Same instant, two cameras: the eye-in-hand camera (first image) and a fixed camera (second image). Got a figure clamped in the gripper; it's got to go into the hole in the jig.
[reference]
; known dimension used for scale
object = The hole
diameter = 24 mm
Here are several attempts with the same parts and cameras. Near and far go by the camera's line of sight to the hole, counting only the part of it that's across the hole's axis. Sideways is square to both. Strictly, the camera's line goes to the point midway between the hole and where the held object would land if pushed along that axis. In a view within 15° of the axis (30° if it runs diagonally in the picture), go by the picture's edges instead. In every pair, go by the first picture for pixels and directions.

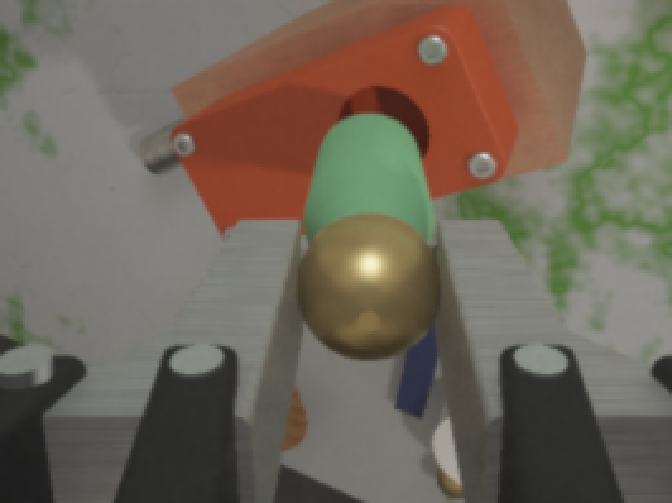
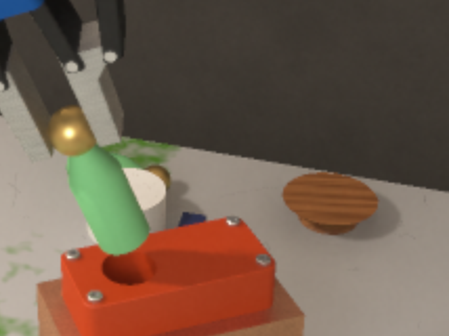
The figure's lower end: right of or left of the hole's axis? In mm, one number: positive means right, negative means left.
+2.0

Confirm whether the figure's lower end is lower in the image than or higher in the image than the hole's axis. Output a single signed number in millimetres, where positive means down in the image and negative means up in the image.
+0.5

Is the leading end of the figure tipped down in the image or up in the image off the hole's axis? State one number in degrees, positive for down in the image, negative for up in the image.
+9
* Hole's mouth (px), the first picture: (382, 132)

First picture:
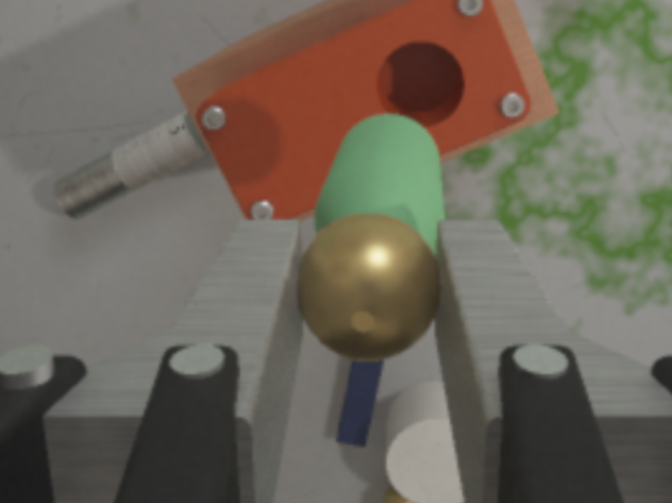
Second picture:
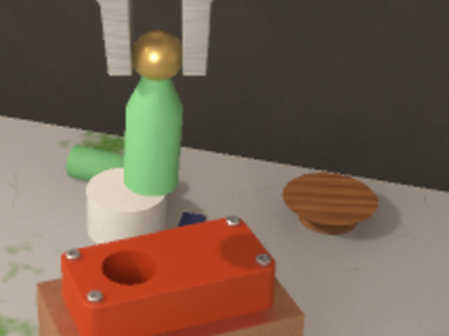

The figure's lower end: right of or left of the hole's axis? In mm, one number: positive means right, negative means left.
-8.5

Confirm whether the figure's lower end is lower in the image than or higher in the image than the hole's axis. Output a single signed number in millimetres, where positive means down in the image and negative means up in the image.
+10.9

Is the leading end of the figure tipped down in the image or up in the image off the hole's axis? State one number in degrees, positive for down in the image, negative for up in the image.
0
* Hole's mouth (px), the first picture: (420, 85)

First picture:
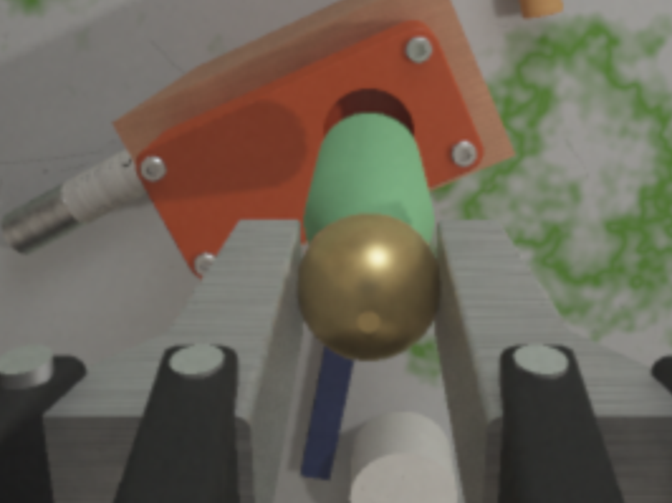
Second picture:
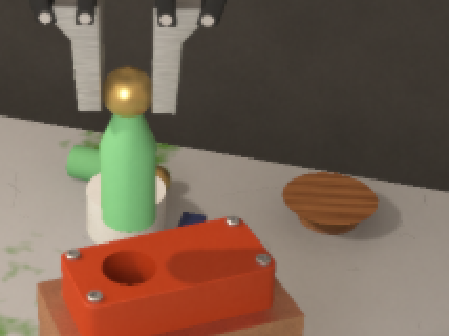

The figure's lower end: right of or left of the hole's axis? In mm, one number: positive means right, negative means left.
0.0

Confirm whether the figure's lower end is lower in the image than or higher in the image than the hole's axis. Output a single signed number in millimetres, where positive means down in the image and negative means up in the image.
0.0

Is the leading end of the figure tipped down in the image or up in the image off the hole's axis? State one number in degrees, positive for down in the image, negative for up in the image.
0
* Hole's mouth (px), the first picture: (368, 133)

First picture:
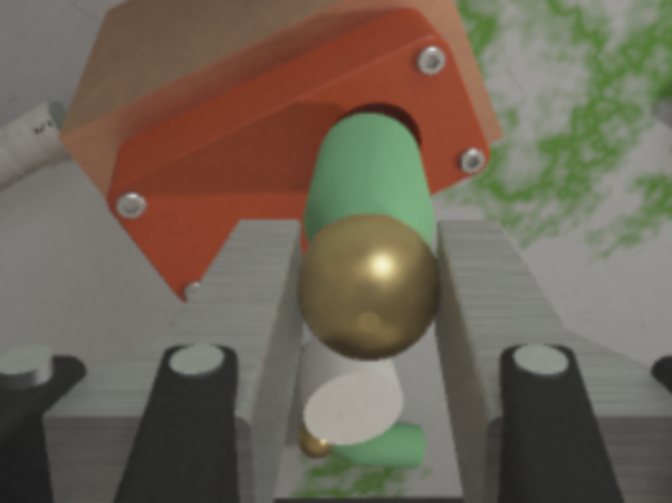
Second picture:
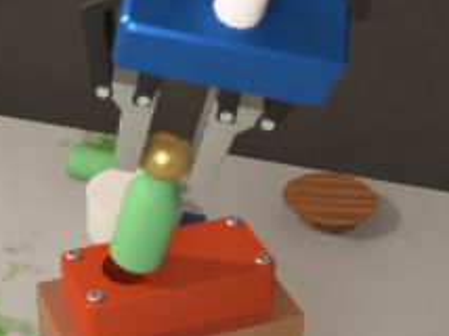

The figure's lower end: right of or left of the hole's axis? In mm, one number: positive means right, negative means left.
-2.3

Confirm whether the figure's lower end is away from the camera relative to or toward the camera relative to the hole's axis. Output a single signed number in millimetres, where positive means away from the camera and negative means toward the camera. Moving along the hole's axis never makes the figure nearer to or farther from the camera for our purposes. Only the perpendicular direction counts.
-3.0

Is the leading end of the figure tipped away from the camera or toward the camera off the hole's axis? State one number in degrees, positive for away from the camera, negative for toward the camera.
+17
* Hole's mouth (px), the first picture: (373, 147)
